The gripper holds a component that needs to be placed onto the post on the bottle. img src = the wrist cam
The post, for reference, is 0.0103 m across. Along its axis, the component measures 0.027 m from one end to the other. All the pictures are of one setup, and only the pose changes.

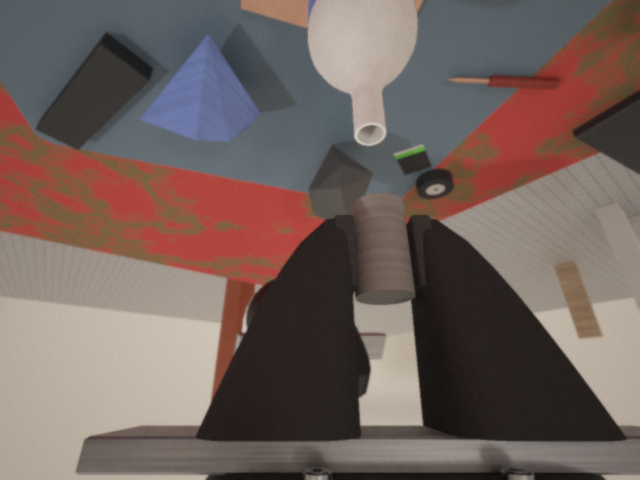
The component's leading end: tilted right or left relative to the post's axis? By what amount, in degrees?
0 degrees

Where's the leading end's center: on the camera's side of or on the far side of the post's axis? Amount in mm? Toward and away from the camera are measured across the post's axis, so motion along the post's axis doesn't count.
0.0 mm

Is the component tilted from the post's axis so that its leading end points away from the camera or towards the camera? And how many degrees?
0 degrees
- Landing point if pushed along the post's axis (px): (370, 134)

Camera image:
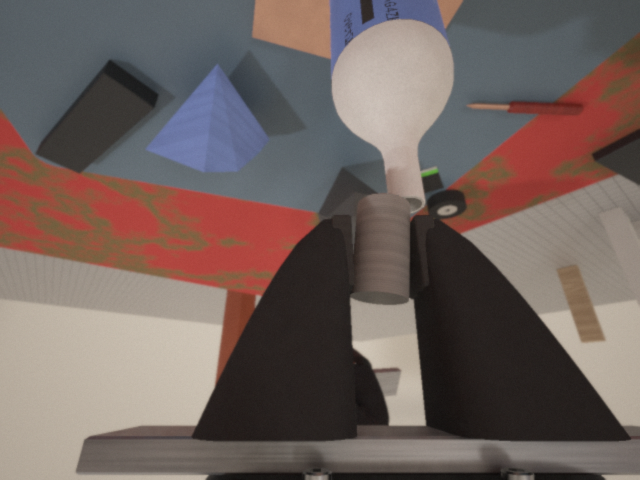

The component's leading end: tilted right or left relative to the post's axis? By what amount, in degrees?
Right, 8 degrees

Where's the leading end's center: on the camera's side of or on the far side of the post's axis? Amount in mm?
Camera's side, 3.5 mm

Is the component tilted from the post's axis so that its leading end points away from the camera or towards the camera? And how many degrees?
Towards, 1 degree
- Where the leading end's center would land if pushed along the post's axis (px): (383, 202)

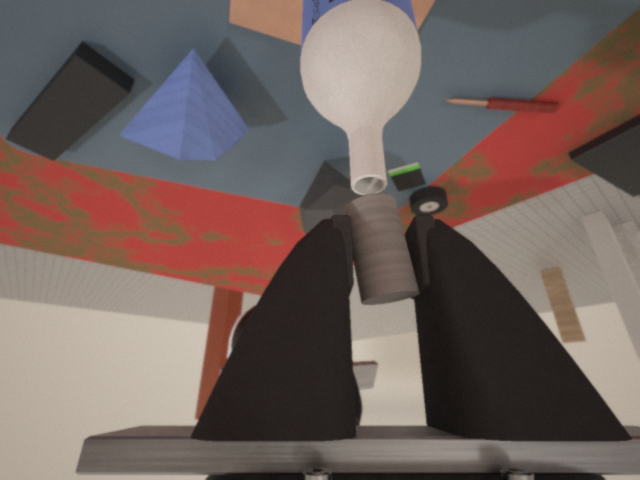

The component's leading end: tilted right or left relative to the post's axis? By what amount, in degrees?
Left, 7 degrees

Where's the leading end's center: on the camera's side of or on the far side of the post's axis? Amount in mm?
Far side, 1.6 mm

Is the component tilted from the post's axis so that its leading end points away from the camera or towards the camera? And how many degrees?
Towards, 5 degrees
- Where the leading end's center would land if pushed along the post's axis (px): (367, 188)

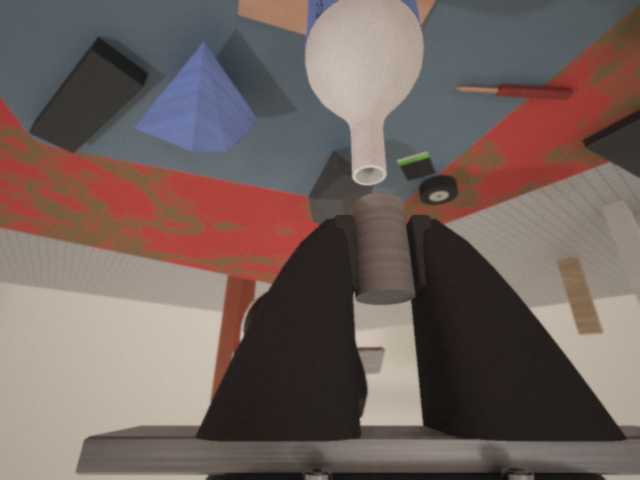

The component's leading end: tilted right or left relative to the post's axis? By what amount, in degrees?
Left, 1 degree

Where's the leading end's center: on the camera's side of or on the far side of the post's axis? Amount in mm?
Camera's side, 0.3 mm

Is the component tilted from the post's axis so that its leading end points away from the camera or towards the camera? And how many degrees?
Away, 2 degrees
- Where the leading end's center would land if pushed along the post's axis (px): (374, 174)

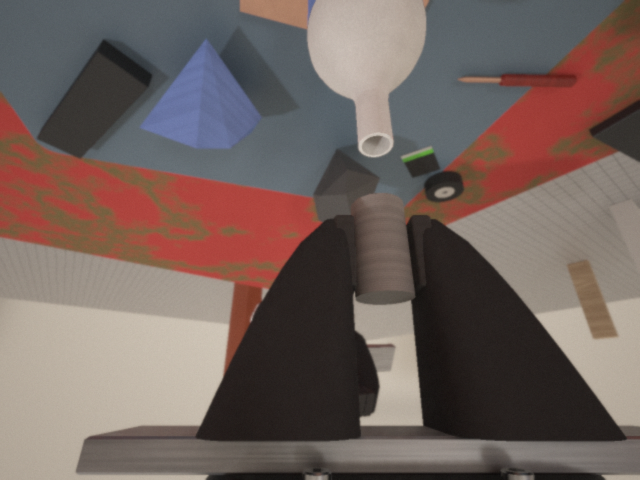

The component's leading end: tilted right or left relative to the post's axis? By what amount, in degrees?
0 degrees

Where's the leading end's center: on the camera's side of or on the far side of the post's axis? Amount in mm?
Far side, 4.9 mm

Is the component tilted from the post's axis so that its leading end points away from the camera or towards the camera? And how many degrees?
Towards, 1 degree
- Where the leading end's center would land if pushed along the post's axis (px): (372, 157)

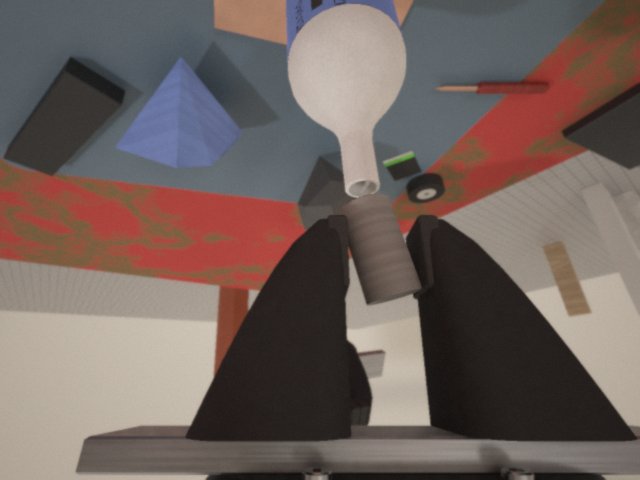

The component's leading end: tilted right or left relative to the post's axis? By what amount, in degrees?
Left, 10 degrees

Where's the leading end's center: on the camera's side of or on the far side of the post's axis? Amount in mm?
Camera's side, 2.2 mm

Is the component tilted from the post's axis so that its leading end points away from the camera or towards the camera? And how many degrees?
Towards, 7 degrees
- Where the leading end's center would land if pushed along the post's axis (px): (360, 185)

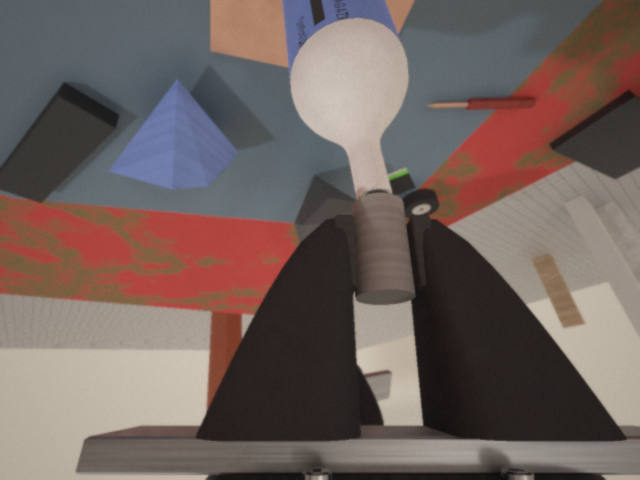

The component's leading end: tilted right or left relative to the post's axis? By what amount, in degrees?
Right, 7 degrees

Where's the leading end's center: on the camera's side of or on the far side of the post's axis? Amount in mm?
0.0 mm

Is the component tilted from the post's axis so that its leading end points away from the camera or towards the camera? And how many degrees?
0 degrees
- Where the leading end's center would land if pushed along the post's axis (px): (374, 198)

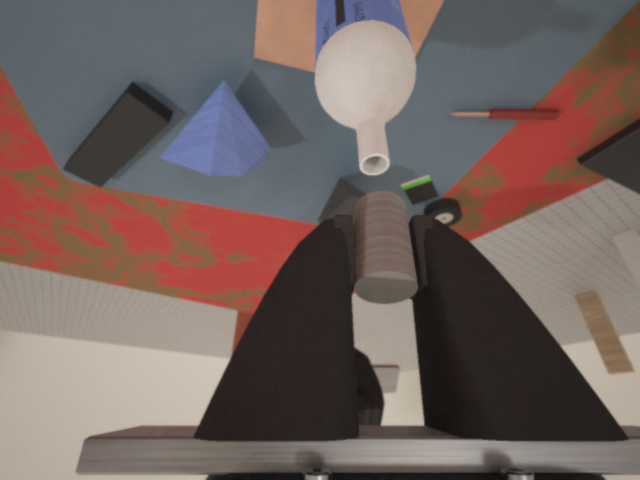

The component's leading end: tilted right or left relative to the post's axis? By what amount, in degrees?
Right, 2 degrees

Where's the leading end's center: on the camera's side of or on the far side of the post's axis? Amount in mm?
Camera's side, 5.3 mm

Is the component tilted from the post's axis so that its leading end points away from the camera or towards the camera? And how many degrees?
Away, 9 degrees
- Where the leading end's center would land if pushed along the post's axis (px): (372, 153)
